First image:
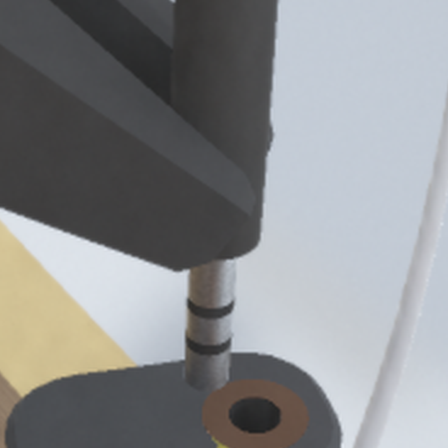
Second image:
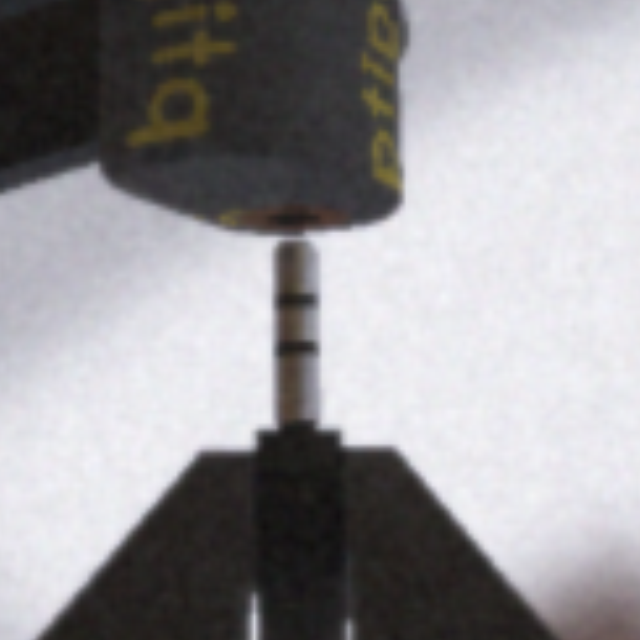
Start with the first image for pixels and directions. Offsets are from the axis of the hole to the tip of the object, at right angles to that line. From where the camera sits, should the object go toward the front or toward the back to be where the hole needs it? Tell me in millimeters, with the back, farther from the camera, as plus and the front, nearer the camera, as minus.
-0.7 mm
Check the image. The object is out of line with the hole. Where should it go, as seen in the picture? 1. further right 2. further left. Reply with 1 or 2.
1
